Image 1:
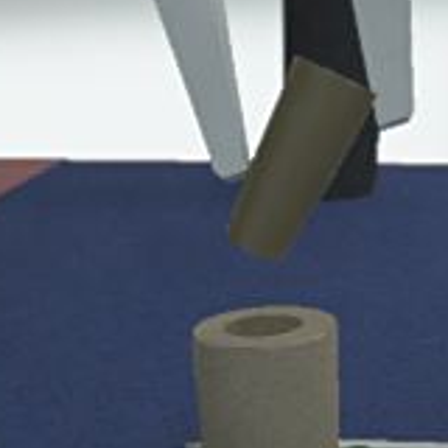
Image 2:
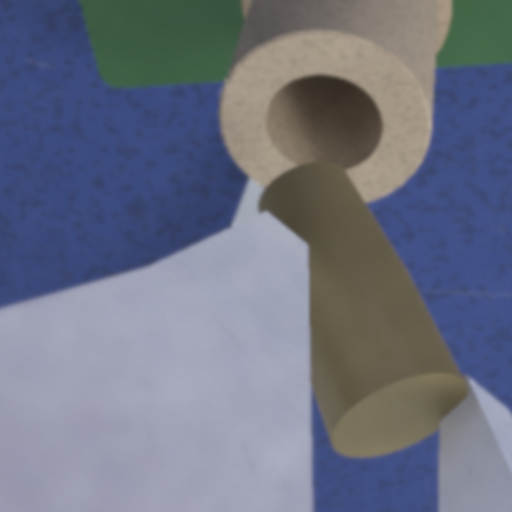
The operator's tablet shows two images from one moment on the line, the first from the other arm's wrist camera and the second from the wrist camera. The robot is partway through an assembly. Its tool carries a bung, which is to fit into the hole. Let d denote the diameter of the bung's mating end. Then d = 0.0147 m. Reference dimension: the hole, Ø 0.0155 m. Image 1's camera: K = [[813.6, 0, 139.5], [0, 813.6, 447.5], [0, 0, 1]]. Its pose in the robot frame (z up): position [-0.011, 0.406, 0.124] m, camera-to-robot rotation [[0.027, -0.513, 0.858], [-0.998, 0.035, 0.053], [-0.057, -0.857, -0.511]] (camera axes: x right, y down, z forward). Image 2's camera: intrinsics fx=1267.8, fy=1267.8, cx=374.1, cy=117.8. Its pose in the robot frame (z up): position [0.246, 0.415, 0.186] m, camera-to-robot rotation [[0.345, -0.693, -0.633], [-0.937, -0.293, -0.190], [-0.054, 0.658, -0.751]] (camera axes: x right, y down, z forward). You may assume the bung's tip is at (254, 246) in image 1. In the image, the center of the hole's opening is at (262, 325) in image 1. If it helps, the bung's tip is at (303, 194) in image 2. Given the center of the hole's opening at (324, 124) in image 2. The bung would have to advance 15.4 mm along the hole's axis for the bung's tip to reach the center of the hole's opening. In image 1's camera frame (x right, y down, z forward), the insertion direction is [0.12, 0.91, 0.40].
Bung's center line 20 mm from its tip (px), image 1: (304, 141)
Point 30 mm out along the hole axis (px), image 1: (253, 163)
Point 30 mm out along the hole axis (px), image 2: (296, 274)
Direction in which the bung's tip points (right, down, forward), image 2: [-0.36, -0.71, 0.61]
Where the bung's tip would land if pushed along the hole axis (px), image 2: (317, 124)
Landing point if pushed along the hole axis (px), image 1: (258, 326)
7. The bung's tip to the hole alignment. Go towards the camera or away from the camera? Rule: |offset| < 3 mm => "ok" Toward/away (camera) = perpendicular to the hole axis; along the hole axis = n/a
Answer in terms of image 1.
ok
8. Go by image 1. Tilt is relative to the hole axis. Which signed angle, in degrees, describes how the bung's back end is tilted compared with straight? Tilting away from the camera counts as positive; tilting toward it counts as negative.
-3°
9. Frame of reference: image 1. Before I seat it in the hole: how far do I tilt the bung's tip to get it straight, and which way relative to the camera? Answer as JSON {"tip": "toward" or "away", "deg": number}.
{"tip": "toward", "deg": 3}
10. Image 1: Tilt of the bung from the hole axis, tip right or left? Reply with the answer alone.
Left
